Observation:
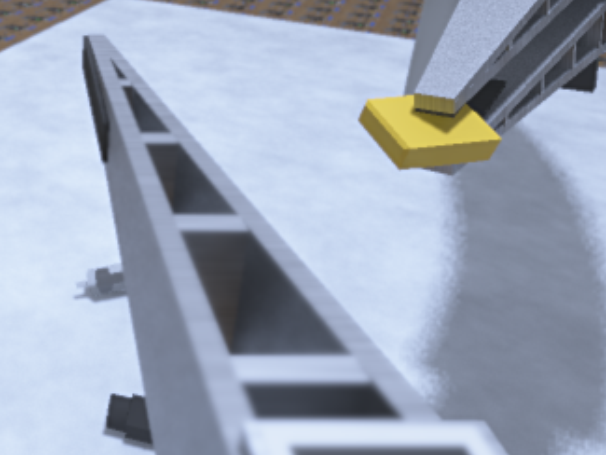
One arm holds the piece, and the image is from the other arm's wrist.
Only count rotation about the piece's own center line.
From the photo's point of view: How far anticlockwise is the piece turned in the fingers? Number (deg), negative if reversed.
-18
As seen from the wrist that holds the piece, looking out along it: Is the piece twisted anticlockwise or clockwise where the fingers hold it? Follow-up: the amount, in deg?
Anticlockwise, 18°
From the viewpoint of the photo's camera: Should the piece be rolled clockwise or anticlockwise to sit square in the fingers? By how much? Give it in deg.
Anticlockwise, 18°
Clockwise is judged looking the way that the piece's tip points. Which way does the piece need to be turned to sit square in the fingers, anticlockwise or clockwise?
Clockwise
